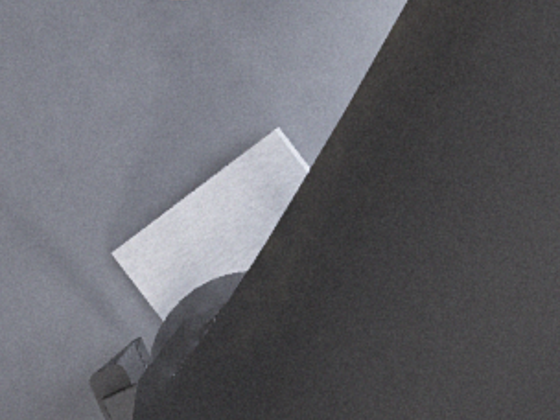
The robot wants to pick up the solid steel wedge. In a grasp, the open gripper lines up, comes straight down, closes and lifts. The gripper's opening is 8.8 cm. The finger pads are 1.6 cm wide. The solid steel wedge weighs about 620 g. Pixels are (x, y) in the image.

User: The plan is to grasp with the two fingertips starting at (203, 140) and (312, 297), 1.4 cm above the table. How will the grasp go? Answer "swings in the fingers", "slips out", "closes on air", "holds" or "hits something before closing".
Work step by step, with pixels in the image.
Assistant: Way in: clear.
The fingers overlap it by 0.7 cm from their tips.
Width at the pads: 5.6 cm
Once gripped, the pads press on it head-on.
Weight: about 620 g
Center of mass: (251, 222), 0.4 cm horizontally from the middle of where it's gripped
The pads can hold that.
Answer: holds
